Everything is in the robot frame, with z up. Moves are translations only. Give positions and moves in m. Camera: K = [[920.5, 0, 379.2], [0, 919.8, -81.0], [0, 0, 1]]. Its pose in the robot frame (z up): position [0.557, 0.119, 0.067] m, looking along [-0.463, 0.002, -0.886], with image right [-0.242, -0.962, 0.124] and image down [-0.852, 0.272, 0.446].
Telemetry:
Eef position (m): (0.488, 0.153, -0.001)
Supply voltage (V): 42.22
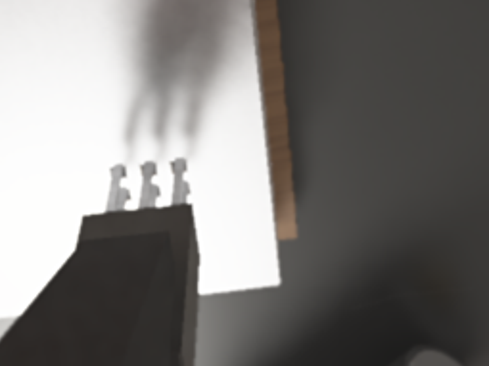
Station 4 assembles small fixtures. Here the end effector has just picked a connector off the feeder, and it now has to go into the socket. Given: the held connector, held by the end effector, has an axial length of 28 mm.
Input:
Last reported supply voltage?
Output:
42.22 V
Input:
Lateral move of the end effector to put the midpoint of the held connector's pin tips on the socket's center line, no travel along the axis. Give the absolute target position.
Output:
(0.486, 0.154, -0.001)
